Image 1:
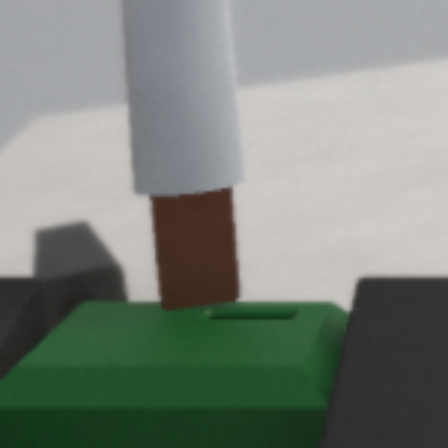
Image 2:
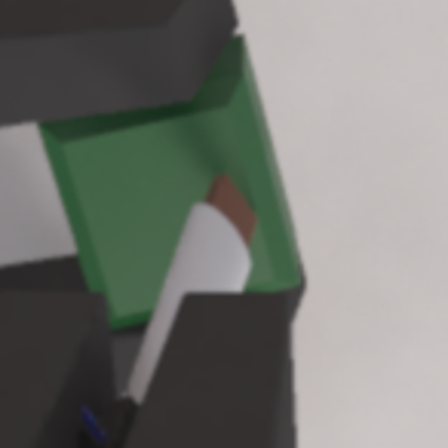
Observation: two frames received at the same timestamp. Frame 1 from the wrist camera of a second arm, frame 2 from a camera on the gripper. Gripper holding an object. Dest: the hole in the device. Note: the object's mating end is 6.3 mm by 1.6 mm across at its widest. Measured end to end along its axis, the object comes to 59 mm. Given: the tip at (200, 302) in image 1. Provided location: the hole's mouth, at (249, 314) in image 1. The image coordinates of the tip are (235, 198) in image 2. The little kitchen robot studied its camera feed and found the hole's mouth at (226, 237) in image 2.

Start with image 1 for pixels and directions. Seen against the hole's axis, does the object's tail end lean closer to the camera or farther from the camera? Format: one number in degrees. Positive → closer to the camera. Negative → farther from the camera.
7.9

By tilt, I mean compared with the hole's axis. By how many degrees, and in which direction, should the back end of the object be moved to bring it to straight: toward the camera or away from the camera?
7.9°, away from the camera

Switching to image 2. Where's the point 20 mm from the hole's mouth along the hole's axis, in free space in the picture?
(224, 327)

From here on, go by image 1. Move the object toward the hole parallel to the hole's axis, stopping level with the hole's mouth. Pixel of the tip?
(200, 307)

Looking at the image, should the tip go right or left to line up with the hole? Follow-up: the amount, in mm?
Right, 3.7 mm

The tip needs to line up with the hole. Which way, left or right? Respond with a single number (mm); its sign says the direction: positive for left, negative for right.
-3.7

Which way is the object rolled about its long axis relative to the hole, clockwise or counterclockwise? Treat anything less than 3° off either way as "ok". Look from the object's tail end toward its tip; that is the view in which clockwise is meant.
Counterclockwise

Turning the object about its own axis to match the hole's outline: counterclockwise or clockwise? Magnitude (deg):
Clockwise, 19.1°

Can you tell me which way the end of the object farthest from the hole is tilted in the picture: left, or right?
Left

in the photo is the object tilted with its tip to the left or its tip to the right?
right

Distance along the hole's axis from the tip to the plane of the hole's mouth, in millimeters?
0.4 mm

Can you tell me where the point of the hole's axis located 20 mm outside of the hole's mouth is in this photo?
(241, 61)

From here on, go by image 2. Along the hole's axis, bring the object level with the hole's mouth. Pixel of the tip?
(235, 197)

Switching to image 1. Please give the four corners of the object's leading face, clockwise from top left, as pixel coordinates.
(159, 304), (238, 292), (241, 300), (161, 311)

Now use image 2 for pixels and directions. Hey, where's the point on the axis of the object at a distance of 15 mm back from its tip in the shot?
(211, 263)

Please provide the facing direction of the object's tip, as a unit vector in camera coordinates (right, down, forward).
[-0.01, -0.38, 0.92]

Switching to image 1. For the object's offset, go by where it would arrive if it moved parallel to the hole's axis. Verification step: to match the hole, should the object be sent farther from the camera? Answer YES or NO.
NO

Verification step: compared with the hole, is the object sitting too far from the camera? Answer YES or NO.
YES
